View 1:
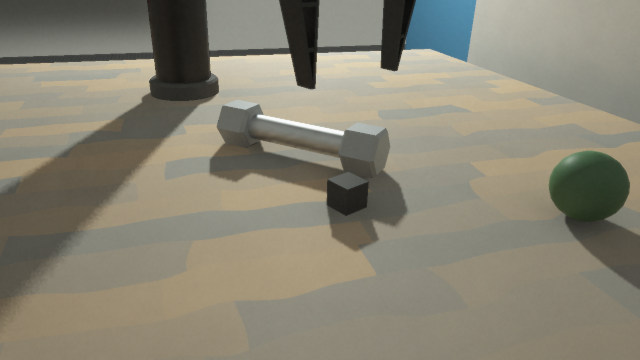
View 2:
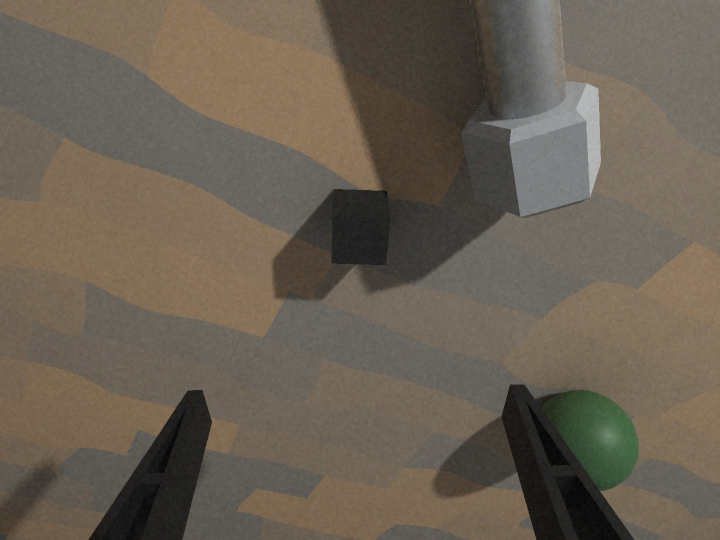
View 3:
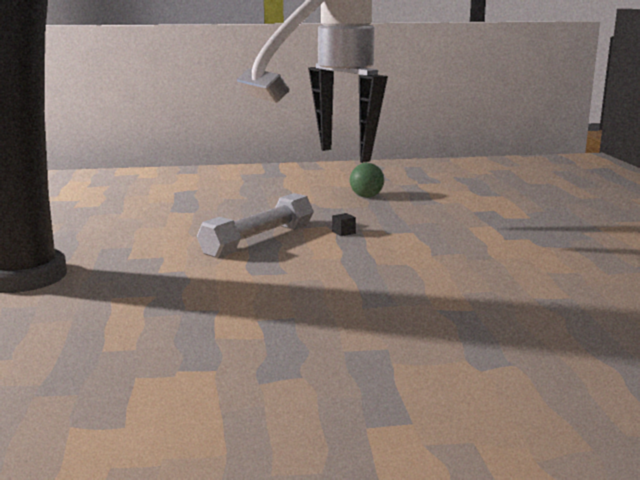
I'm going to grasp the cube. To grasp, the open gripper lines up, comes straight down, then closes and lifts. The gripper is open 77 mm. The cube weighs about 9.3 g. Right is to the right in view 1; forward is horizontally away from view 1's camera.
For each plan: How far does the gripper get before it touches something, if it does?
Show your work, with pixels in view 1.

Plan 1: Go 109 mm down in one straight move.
Path of the gripper's tip: [350, 77] to [343, 218]
Height above the table: 99 mm to -10 mm
After 99 mm, a finger hits the table at [373, 188].
Answer: About 99 mm
